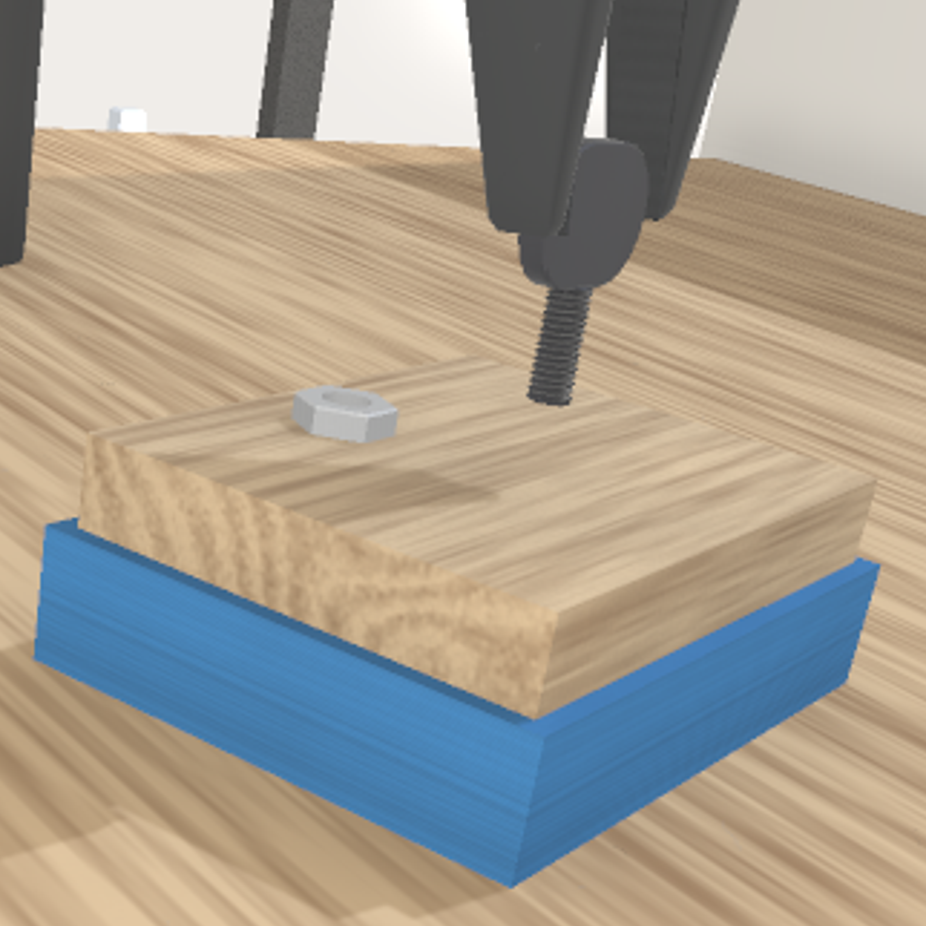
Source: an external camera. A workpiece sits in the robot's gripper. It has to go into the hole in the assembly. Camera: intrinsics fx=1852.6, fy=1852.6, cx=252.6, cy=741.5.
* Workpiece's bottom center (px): (548, 400)
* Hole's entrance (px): (347, 399)
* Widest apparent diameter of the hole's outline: 51 px
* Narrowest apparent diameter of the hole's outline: 13 px
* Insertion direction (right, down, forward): [-0.13, 0.89, 0.43]
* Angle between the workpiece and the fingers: 6°
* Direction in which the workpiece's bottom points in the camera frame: [-0.14, 0.91, 0.40]
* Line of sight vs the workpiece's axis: 78°
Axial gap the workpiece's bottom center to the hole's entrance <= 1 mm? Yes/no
No
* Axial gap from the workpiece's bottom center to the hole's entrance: 8 mm
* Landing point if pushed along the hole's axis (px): (536, 459)
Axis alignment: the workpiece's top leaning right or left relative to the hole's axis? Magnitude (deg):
0°
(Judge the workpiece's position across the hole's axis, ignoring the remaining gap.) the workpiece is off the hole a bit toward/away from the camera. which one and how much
toward, 14 mm
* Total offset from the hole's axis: 30 mm
